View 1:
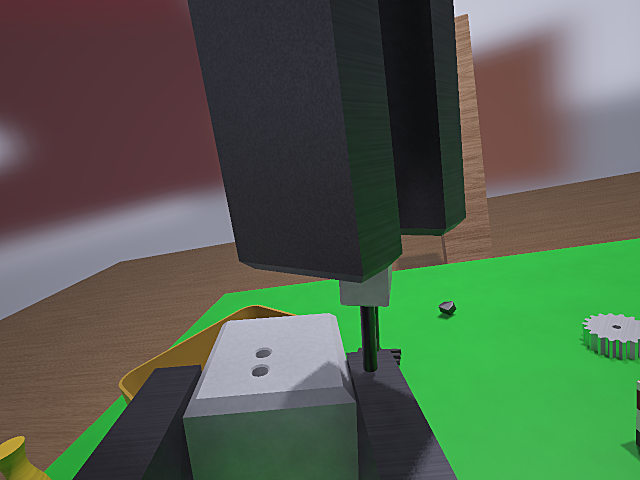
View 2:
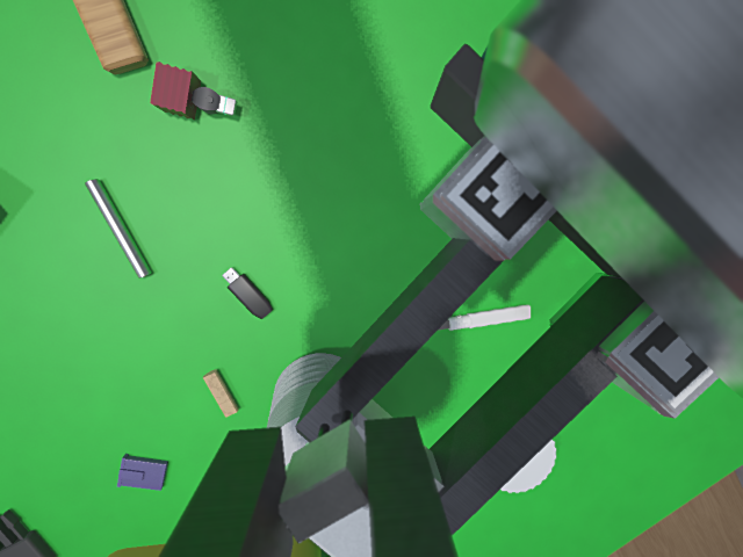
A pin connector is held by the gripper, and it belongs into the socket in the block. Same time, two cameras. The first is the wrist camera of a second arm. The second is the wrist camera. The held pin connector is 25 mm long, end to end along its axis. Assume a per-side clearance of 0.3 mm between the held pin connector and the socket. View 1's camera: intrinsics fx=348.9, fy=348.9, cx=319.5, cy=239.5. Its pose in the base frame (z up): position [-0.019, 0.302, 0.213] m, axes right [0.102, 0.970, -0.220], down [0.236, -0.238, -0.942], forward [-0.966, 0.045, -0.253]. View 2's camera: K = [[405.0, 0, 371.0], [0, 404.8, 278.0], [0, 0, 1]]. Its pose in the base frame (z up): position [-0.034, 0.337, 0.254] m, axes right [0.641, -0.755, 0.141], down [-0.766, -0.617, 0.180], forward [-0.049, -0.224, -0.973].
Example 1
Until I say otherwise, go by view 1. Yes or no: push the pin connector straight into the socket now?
No. Roll the pin connector 17 deg anticlockwise, as seen from its rear end. Shift the pin connector 17.2 mm to the left and 6.9 mm away from the viewer. Then guide it straight in.
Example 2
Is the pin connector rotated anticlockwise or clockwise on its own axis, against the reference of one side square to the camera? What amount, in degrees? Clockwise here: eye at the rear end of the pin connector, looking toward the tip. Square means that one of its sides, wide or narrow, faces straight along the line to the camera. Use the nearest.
clockwise, 6 deg
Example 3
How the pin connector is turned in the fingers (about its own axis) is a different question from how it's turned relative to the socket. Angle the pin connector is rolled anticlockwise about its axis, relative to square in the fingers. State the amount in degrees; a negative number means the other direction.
28
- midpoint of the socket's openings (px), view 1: (261, 361)
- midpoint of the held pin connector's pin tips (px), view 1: (371, 358)
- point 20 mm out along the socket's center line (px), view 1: (249, 245)
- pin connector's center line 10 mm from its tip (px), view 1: (368, 294)
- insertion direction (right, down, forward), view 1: [0.05, 0.97, 0.25]
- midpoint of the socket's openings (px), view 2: (376, 493)
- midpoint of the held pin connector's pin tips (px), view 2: (336, 421)
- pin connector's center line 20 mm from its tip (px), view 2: (325, 485)
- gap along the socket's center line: 3.5 mm
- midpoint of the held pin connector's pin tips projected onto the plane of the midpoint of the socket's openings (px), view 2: (337, 414)
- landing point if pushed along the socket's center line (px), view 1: (372, 378)
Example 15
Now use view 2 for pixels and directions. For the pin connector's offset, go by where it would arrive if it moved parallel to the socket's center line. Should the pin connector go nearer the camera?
No
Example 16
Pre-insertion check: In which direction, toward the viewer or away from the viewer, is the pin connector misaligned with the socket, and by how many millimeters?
Toward the viewer, 16.4 mm
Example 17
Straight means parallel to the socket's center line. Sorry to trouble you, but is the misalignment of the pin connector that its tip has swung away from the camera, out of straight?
No
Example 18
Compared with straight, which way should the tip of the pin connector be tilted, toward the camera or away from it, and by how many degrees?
Away from the camera, 2°
